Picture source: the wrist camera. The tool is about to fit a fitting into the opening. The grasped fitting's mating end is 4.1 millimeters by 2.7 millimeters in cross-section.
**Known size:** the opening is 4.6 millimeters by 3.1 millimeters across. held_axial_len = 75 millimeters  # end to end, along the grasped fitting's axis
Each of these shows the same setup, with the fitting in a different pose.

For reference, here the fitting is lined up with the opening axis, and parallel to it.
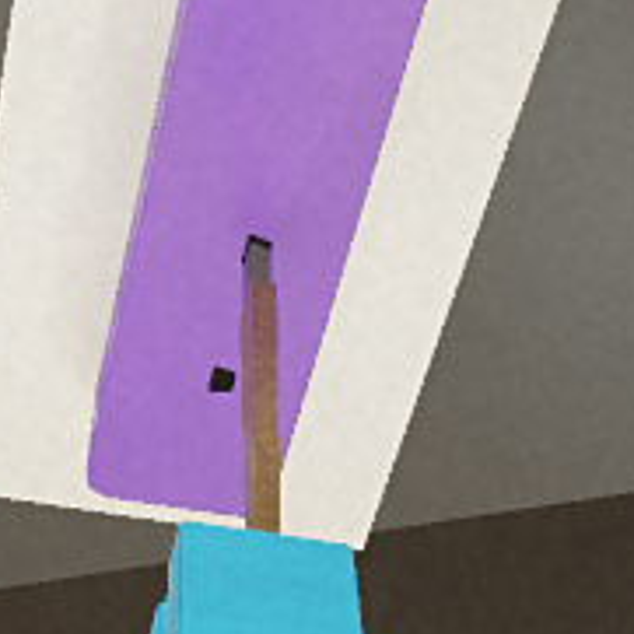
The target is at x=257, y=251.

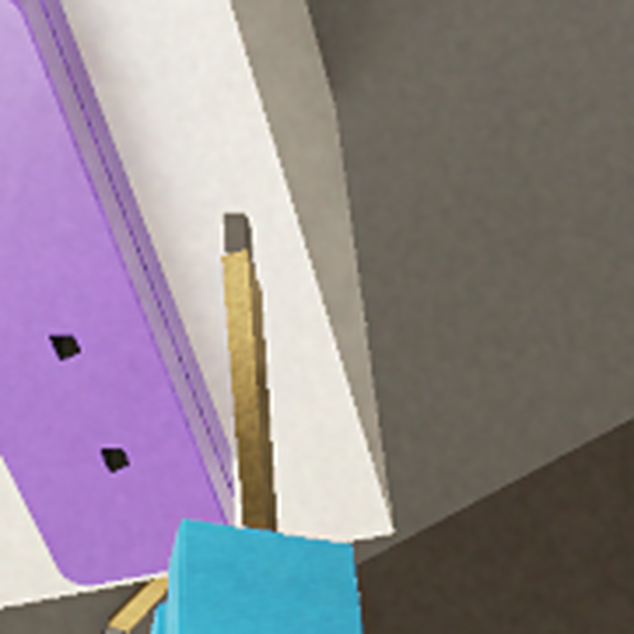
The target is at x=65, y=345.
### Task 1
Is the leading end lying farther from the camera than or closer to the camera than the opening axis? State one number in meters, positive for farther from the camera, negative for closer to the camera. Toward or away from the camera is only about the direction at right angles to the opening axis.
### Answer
-0.0209

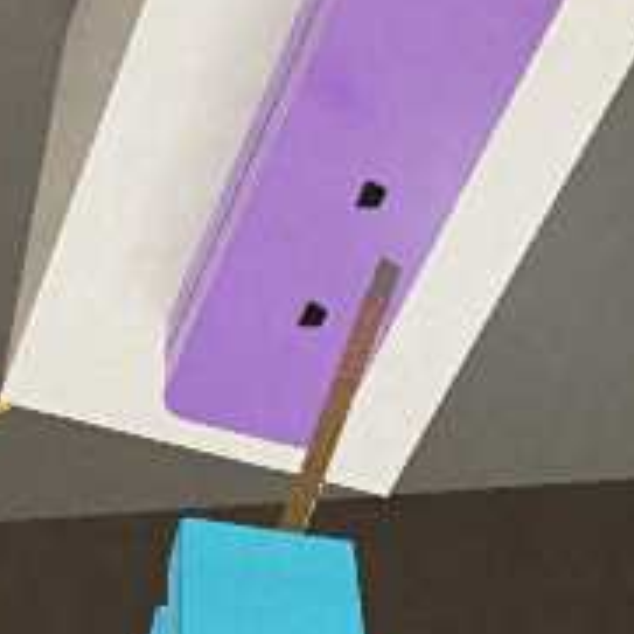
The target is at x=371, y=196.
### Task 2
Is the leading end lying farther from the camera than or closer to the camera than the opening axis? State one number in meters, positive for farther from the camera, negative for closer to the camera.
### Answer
-0.0009

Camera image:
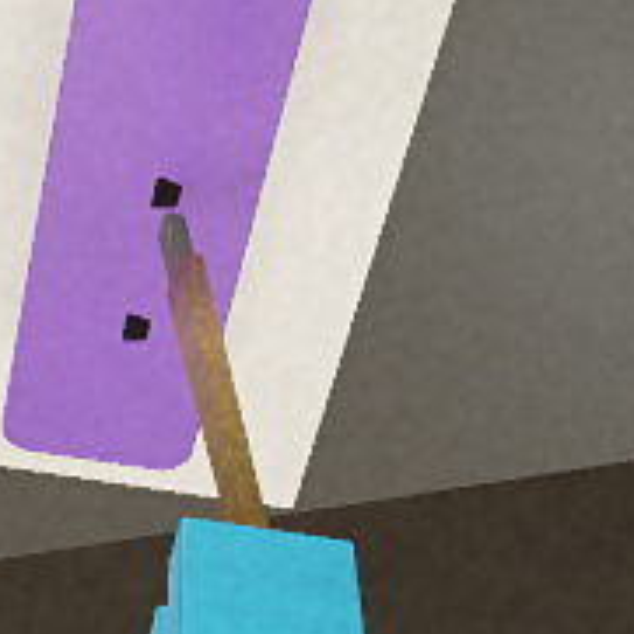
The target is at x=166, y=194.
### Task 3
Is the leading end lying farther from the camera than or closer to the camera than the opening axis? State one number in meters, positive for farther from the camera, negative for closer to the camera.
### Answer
+0.0018

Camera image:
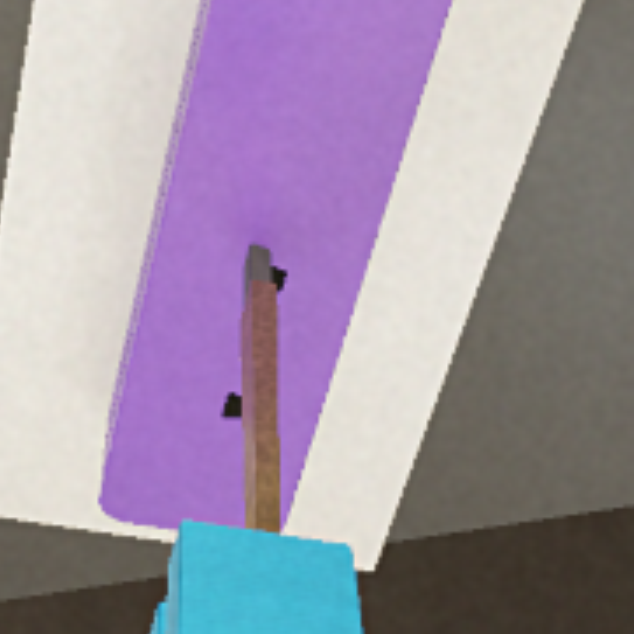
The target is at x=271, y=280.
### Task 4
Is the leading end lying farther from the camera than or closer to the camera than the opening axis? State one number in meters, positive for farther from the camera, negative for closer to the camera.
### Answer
-0.0036
